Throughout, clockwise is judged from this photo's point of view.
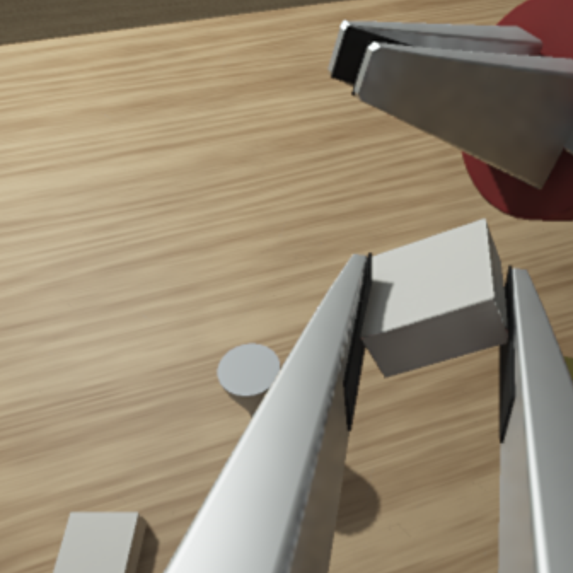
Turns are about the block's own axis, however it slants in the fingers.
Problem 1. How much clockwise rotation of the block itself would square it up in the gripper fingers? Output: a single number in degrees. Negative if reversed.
25.1
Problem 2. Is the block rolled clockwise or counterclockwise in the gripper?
counterclockwise
